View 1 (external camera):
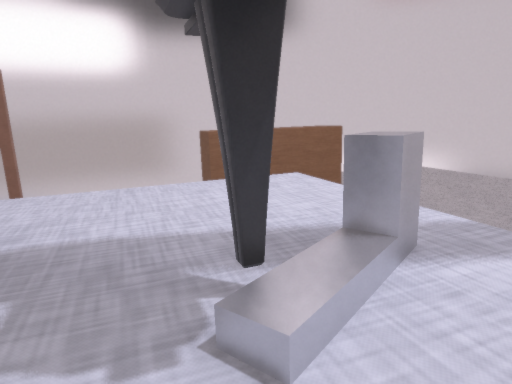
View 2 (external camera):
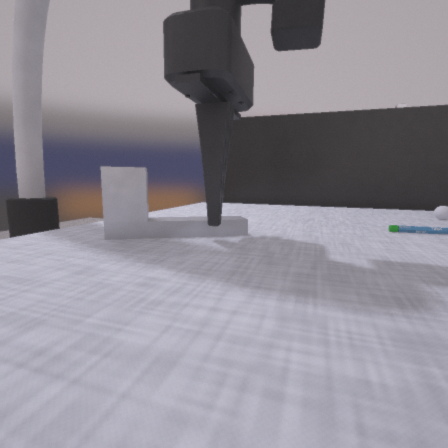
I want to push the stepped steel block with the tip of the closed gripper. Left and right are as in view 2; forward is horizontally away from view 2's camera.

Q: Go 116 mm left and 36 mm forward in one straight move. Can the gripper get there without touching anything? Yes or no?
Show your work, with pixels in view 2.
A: Path of the gripper's tip: (214, 225) to (114, 219)
Height above the table: 15 mm to 15 mm
After 21 mm, a finger hits the stepped steel block at (192, 220).
Answer: No
